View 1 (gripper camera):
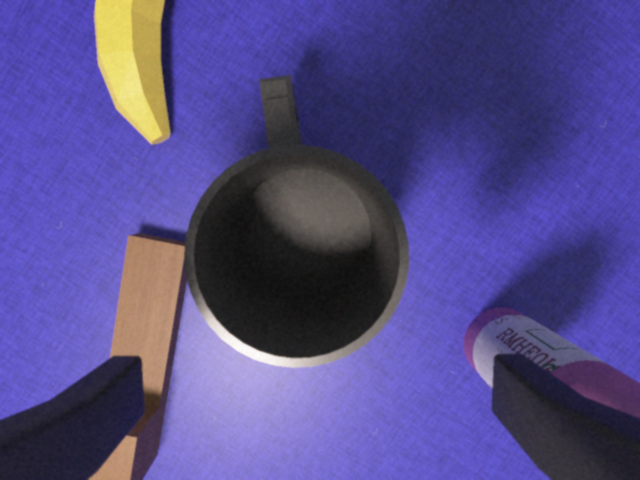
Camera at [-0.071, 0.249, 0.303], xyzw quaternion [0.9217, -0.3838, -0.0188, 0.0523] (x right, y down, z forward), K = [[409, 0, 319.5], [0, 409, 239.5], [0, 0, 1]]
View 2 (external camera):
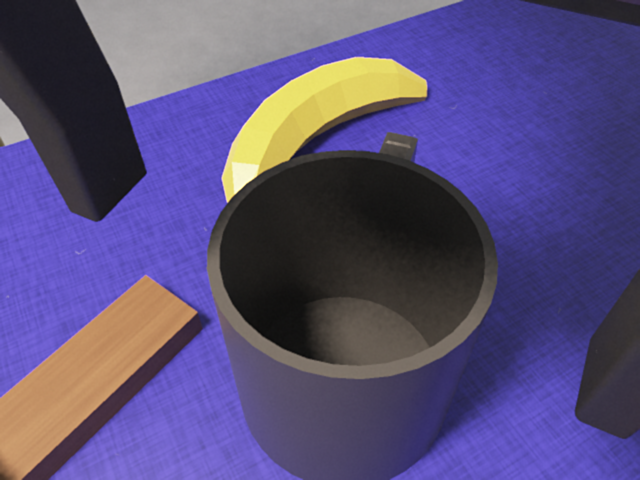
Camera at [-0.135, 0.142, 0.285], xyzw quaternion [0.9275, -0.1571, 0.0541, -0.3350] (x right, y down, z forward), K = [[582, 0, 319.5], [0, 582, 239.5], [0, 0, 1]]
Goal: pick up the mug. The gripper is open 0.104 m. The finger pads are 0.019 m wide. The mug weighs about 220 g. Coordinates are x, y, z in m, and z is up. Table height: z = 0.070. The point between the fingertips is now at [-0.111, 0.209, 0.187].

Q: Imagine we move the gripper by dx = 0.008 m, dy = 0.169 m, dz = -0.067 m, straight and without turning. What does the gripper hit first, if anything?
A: The mug

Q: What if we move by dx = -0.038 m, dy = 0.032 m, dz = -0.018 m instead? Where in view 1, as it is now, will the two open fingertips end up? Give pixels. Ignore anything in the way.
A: [21, 375] and [325, 374]

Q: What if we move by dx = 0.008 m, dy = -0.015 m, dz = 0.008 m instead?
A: [192, 416] and [563, 414]

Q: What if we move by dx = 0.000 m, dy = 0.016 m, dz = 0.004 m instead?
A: [95, 355] and [460, 353]

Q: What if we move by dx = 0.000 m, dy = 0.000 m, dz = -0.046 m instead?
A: [191, 333] and [444, 332]

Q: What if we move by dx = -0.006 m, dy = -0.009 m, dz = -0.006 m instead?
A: [159, 408] and [490, 406]

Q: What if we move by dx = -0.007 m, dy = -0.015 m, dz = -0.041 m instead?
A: [201, 375] and [460, 374]

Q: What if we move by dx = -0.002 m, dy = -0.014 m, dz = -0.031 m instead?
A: [203, 377] and [478, 375]
